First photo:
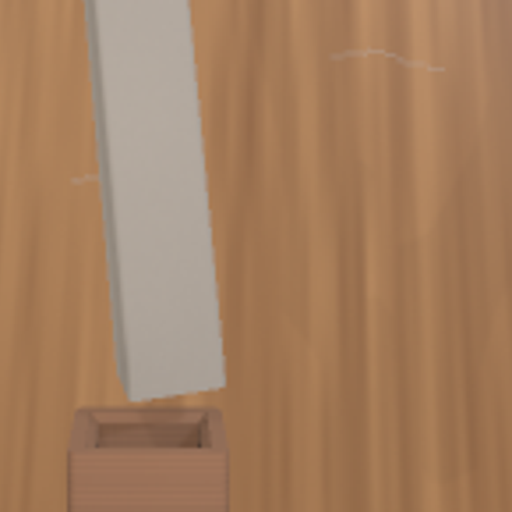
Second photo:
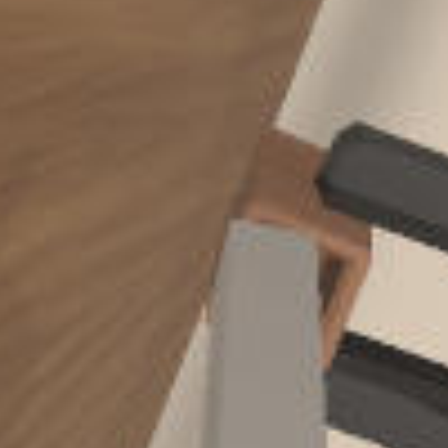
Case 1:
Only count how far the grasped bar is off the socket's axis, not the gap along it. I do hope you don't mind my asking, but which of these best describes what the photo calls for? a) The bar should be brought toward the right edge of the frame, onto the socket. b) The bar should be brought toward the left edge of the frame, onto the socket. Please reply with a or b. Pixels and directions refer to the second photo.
a

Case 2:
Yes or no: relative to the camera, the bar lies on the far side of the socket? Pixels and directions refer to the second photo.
No

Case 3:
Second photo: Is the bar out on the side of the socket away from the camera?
No

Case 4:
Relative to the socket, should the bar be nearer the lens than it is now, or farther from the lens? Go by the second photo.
Farther

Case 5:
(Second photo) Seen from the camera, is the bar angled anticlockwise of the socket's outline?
Yes

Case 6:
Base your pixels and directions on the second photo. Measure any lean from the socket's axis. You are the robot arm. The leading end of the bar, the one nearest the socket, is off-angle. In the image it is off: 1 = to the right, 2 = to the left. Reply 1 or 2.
2

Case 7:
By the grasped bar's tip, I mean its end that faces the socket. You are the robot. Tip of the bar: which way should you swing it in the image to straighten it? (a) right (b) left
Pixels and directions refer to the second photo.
a

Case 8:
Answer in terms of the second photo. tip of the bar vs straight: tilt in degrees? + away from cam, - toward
-7°

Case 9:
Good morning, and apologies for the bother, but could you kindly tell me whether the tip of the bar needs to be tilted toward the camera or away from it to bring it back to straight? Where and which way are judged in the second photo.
Away

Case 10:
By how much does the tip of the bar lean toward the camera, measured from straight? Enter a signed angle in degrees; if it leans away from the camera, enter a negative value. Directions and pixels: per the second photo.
7°
